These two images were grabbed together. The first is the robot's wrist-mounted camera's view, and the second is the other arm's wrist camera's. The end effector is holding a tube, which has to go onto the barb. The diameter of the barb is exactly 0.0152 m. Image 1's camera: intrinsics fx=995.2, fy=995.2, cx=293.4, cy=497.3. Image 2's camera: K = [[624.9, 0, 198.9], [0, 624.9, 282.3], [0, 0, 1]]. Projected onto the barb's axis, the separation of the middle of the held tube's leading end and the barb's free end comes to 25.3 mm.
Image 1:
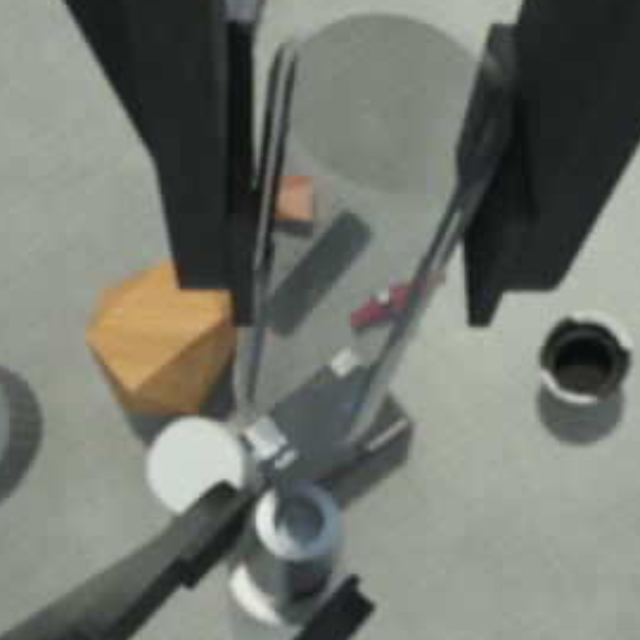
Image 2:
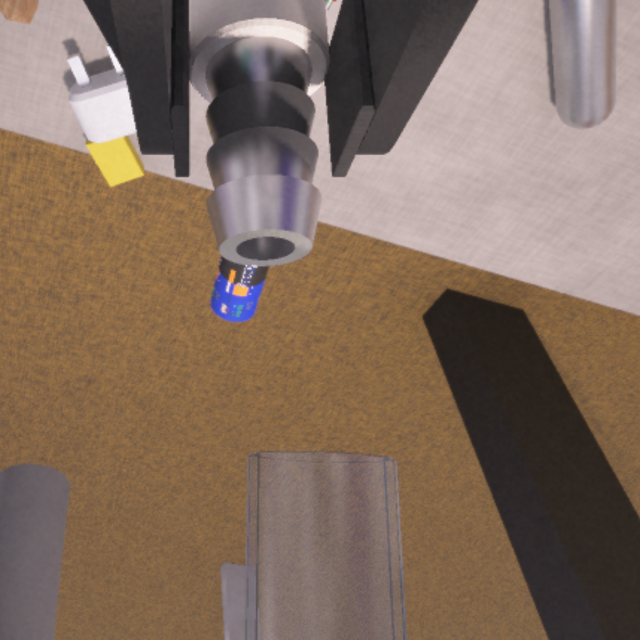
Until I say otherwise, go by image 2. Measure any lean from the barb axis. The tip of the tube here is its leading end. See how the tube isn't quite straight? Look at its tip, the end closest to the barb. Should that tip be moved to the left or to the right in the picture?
Left

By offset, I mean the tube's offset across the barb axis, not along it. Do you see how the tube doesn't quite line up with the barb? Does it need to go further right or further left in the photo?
It needs to go further left.

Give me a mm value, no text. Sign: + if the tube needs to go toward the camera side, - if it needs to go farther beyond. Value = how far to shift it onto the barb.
8

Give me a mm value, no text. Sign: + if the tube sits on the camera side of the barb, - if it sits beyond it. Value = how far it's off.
-8
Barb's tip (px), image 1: (298, 520)
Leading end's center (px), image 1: (307, 386)
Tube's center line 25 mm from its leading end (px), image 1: (336, 285)
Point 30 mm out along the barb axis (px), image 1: (314, 445)
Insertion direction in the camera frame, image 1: [-0.06, 0.31, 0.95]
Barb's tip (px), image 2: (265, 249)
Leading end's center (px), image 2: (320, 457)
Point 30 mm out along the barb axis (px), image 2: (275, 495)
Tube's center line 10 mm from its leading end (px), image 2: (322, 543)
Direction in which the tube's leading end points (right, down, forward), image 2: [0.05, -0.94, 0.33]
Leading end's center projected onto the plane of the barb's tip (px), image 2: (308, 269)
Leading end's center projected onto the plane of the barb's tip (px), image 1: (294, 457)
